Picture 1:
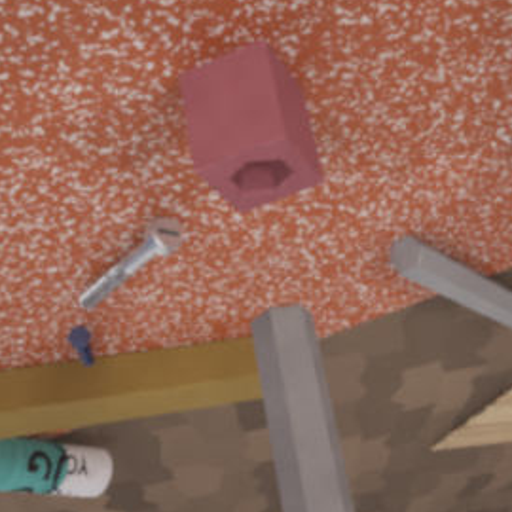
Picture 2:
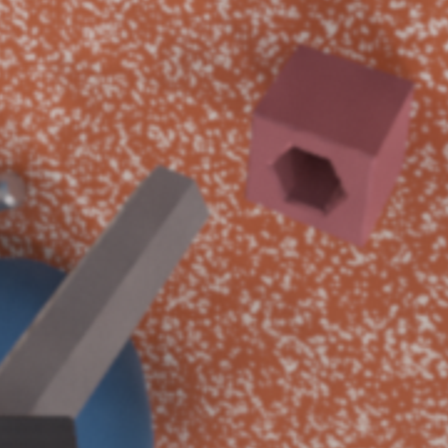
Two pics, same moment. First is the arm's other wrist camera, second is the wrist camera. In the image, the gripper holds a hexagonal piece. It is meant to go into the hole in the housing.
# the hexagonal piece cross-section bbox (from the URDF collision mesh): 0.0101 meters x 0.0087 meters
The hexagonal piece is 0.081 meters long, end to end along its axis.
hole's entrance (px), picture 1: (262, 178)
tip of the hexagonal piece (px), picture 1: (281, 316)
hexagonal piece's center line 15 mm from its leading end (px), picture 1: (299, 408)
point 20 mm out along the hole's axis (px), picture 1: (285, 292)
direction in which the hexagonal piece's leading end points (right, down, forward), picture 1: [-0.23, -0.80, 0.55]
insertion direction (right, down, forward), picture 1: [-0.23, -0.80, 0.55]
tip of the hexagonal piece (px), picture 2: (175, 196)
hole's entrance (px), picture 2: (306, 180)
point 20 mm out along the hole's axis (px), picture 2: (251, 273)
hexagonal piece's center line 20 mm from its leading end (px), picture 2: (103, 297)
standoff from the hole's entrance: 18.2 mm
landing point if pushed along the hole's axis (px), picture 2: (230, 120)
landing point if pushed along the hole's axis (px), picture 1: (261, 217)

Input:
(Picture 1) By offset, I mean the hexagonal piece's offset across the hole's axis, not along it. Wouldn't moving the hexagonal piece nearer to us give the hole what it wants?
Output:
Yes

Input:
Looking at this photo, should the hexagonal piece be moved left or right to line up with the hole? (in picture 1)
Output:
It should be moved right.

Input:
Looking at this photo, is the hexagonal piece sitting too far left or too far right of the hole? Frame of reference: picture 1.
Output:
It's sitting too far left.

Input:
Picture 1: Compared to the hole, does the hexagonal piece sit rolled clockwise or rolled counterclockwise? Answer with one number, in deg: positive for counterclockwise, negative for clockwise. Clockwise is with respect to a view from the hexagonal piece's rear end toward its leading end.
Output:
-0.9

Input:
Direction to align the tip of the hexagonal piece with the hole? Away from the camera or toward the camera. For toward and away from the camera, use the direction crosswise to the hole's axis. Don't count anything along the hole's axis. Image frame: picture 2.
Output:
away

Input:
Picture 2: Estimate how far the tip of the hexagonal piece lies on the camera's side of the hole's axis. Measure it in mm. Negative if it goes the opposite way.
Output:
0.9
